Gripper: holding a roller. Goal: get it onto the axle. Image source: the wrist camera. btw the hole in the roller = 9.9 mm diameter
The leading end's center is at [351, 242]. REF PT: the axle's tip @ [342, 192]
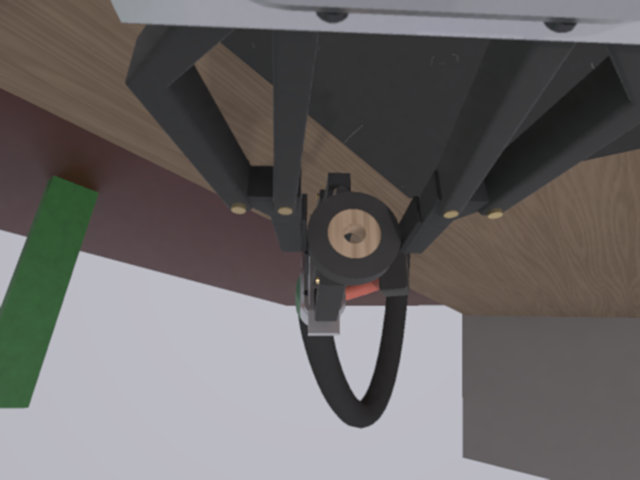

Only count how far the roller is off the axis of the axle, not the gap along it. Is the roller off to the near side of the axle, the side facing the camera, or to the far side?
near

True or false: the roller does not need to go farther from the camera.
False

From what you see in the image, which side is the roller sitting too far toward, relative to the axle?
The right

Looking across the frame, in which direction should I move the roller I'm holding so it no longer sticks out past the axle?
To the left.

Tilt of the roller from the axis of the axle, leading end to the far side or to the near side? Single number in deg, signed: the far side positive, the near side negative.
+1.6
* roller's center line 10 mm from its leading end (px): [353, 234]
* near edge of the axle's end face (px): [340, 197]
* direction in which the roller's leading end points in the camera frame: [-0.06, 0.36, 0.93]
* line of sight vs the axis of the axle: 31.8°
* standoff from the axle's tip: 1 mm
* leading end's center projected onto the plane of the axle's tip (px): [350, 243]
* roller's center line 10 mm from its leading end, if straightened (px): [354, 233]
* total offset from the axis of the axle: 27 mm
